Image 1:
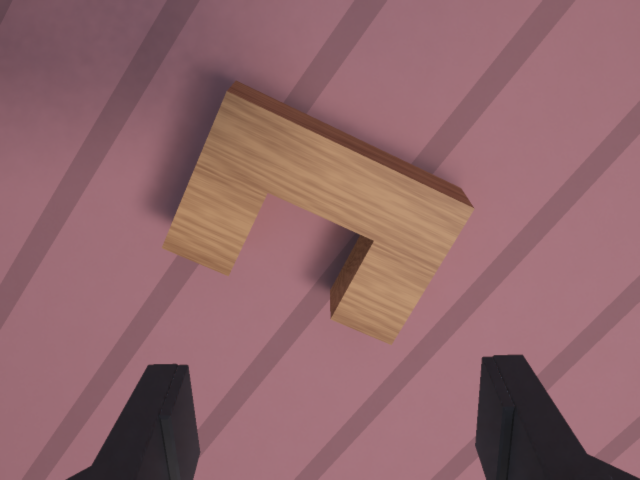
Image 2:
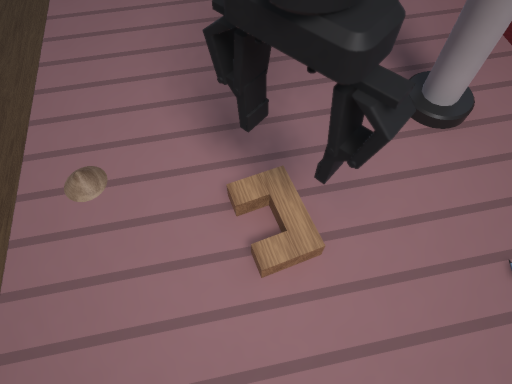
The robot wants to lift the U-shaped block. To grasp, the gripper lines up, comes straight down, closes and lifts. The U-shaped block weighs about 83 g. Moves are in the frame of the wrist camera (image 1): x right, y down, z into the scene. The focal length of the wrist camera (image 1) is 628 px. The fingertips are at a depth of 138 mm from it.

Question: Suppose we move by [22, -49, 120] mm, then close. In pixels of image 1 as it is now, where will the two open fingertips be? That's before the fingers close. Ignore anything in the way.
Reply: [306, 211] and [457, 206]

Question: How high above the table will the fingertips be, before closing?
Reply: 14 mm

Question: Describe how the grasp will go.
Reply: A finger hits the U-shaped block on the way in.
